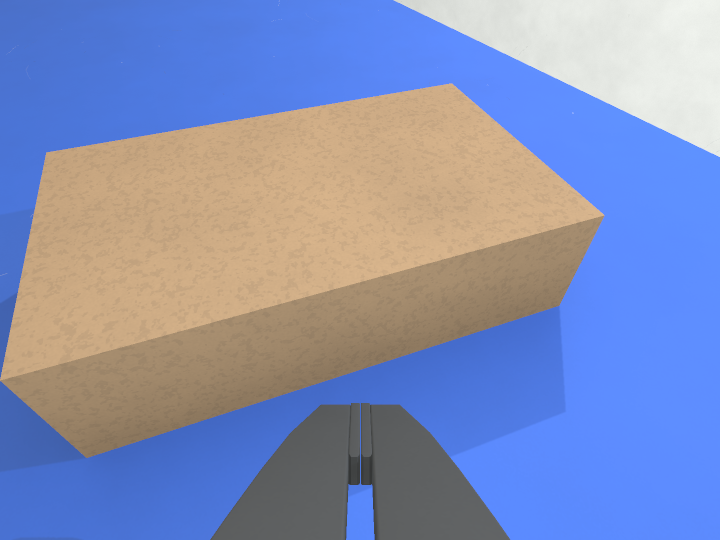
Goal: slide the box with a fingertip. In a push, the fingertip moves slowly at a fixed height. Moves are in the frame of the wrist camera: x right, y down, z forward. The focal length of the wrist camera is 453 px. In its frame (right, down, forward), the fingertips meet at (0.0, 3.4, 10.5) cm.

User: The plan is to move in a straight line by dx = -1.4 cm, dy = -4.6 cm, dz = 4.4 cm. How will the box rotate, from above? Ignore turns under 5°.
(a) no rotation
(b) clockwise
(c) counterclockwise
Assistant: a

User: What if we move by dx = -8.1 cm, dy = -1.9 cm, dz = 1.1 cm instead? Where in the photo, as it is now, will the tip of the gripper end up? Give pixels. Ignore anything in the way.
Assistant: (44, 326)

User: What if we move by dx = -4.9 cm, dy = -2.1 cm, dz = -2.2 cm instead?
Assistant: (94, 336)

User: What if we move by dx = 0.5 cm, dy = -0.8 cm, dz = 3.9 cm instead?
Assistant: (374, 350)
